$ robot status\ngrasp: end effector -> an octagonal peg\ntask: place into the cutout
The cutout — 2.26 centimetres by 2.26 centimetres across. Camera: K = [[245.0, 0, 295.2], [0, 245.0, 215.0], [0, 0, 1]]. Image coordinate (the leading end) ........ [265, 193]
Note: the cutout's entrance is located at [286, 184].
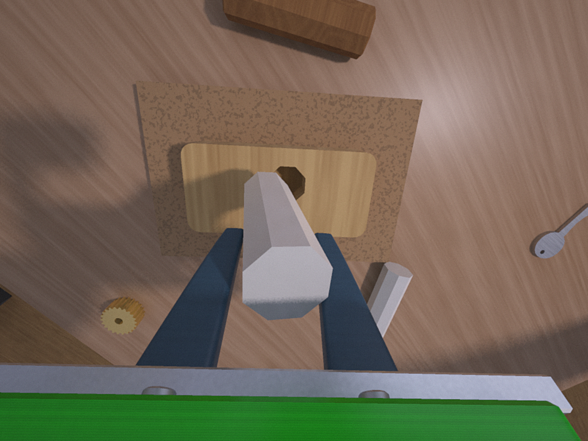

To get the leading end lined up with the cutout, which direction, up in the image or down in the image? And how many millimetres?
1.2 mm down

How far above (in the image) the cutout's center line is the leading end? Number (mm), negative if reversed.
1.2

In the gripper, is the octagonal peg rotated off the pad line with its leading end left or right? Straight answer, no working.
left

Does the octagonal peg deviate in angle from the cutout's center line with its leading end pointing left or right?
left

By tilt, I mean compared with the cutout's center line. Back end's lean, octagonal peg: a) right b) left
a

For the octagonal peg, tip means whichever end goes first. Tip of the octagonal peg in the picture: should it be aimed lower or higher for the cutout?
lower
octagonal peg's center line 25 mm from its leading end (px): [270, 210]
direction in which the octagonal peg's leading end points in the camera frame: [-0.18, -0.39, 0.90]

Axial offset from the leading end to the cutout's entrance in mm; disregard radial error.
Unclear from nearly end-on: about 16 to 32 mm. A side view would settle it.
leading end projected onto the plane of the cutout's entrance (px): [268, 183]
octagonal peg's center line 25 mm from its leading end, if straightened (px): [261, 207]
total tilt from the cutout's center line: 9°
